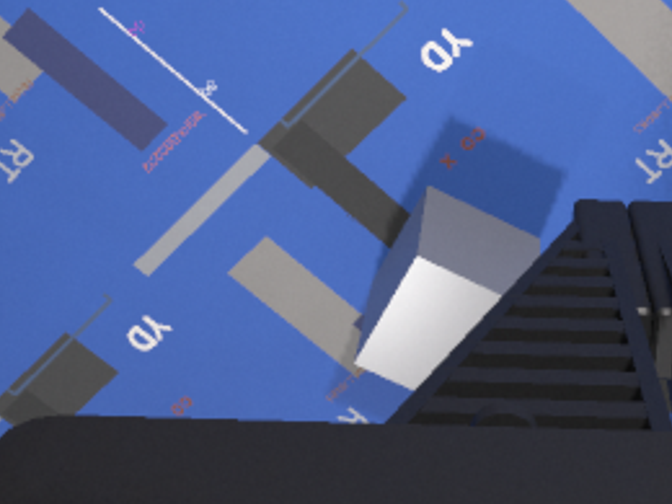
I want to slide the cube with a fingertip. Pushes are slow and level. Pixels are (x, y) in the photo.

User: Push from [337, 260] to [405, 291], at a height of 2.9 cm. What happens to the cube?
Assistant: It slides along with almost no turn.
